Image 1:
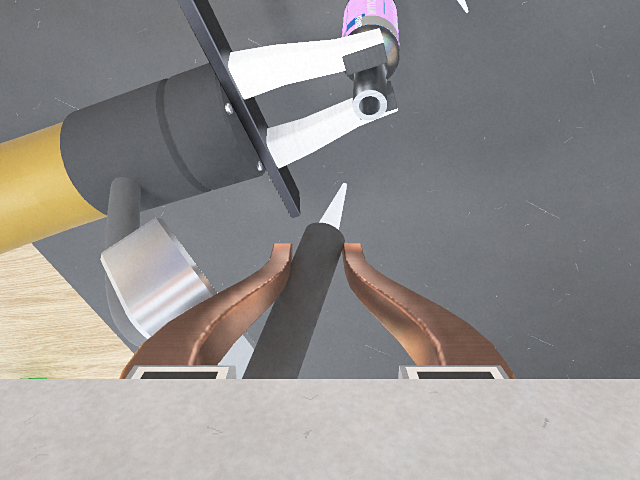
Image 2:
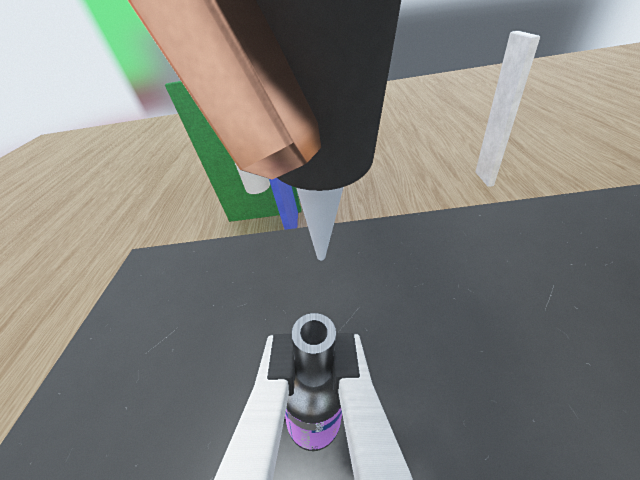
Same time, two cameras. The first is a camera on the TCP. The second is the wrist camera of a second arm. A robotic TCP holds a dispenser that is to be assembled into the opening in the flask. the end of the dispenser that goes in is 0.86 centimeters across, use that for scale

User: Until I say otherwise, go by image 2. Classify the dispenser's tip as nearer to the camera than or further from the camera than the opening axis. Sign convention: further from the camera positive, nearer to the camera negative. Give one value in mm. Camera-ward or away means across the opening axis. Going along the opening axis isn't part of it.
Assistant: -9.9
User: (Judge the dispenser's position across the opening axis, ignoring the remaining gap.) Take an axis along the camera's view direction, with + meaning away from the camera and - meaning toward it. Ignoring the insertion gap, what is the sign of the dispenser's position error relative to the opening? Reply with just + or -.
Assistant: -
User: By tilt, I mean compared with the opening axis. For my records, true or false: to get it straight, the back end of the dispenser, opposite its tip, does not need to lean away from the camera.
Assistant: False
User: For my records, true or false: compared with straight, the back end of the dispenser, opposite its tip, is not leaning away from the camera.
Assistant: True
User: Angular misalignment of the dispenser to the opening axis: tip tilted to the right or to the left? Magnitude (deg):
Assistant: Right, 2 deg
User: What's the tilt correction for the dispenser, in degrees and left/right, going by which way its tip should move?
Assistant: 2° left
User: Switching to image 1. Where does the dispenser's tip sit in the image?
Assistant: (344, 184)
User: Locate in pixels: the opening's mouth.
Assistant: (369, 105)
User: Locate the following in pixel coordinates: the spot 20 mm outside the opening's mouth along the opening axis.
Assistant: (369, 133)
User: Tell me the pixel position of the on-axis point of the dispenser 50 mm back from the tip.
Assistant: (303, 290)
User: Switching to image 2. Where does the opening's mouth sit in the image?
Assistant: (313, 332)
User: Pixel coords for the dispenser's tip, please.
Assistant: (321, 256)
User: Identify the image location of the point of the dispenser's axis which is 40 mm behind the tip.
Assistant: (317, 40)
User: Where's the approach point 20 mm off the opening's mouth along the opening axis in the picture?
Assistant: (314, 296)
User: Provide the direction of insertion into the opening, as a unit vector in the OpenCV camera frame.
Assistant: [-0.03, 0.76, 0.65]
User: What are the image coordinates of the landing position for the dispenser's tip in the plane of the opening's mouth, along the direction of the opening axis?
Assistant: (318, 360)
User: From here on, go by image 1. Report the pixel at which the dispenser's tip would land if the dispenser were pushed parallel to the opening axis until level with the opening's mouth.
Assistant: (348, 113)
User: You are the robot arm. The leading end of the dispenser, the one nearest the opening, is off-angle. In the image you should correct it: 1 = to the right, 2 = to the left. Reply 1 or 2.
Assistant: 2
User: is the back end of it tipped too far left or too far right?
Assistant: left
